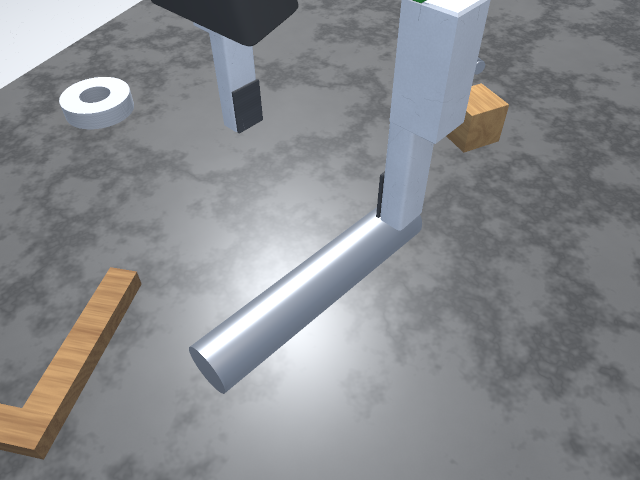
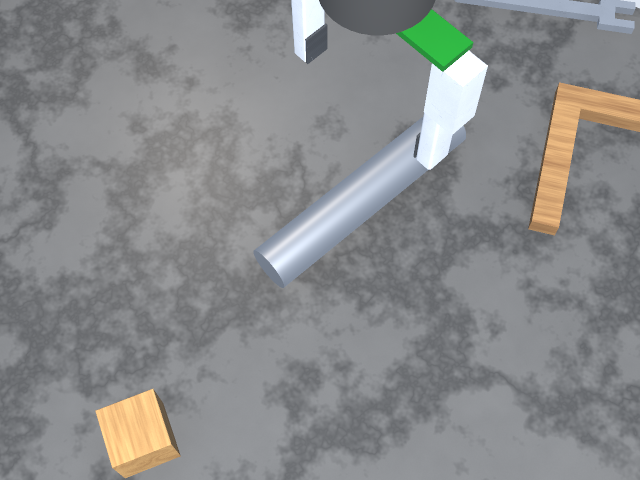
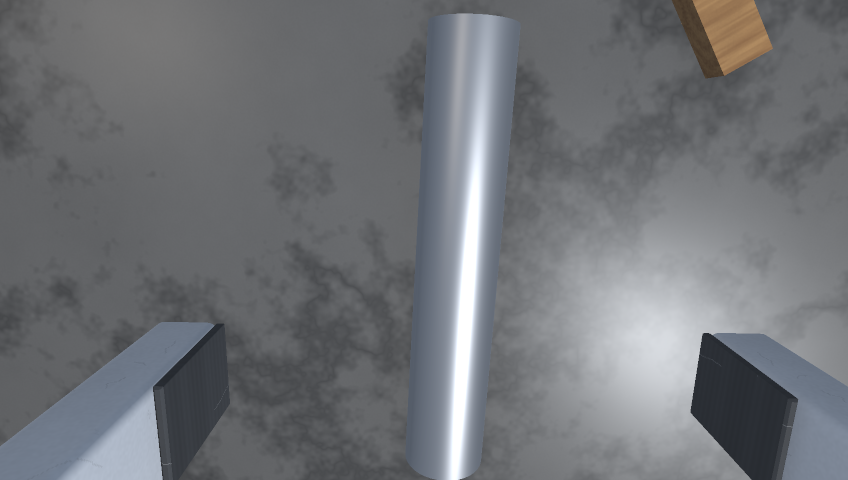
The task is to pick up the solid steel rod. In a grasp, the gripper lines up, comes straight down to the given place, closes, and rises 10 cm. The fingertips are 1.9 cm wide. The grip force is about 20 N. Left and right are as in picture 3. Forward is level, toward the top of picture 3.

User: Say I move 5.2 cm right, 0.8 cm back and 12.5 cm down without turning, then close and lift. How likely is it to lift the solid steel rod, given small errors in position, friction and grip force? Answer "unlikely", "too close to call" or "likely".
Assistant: unlikely

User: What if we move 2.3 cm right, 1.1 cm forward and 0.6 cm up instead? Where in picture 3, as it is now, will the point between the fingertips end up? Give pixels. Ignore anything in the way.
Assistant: (575, 333)

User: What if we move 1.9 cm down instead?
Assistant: (456, 333)

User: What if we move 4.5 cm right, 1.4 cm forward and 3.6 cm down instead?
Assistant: (612, 262)

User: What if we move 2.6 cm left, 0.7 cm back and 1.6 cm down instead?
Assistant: (355, 364)
